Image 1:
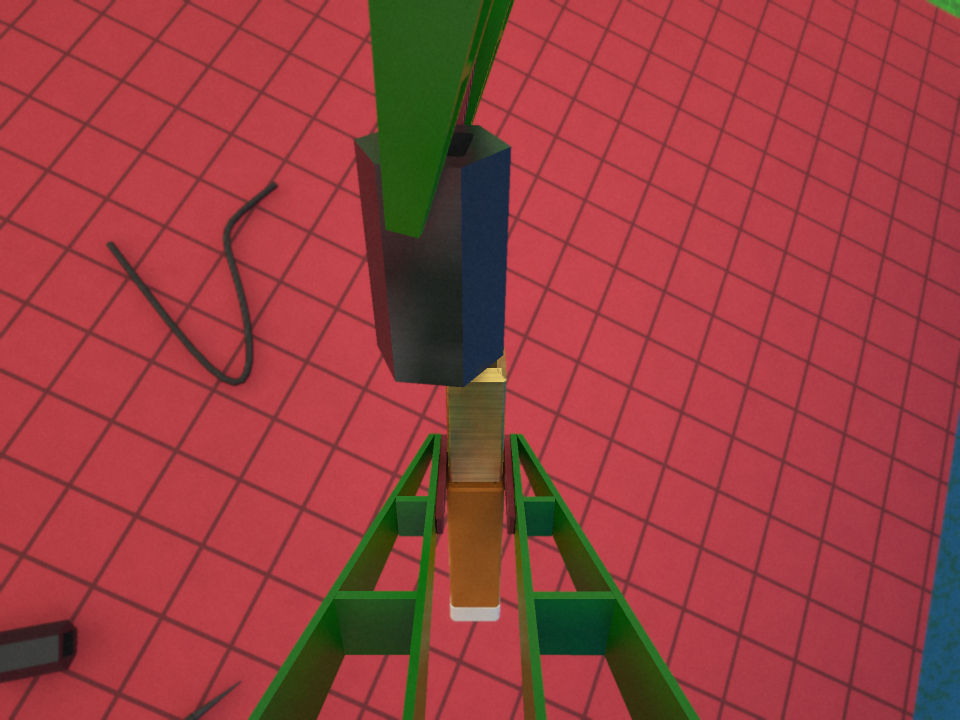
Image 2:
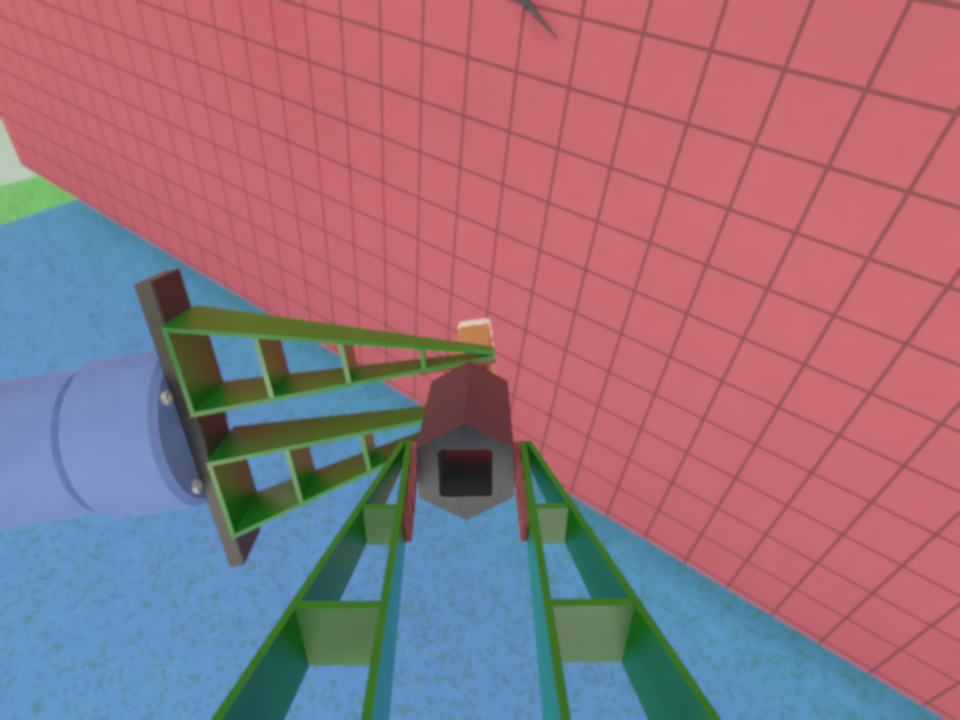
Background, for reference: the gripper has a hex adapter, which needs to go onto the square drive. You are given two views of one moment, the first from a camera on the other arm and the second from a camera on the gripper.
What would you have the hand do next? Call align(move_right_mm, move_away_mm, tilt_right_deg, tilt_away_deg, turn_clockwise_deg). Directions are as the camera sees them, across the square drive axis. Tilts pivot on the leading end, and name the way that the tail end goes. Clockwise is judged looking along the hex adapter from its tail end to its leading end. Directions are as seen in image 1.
align(7.7, -0.7, 0, 0, -7)
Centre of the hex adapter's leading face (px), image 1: [439, 351]
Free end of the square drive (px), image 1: [476, 355]
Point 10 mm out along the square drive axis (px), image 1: [476, 315]
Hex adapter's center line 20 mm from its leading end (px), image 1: [436, 266]
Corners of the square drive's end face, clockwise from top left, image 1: [452, 341], [500, 341], [501, 370], [450, 370]
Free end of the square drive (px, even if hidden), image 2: [472, 422]
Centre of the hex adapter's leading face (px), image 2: [469, 400]
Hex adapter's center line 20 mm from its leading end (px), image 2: [468, 430]
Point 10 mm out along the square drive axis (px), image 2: [471, 436]
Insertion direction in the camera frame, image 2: [0.01, -0.34, 0.94]
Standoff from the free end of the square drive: 0.8 mm
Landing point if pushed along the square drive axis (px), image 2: [469, 399]
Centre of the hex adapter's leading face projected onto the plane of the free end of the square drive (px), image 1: [439, 354]
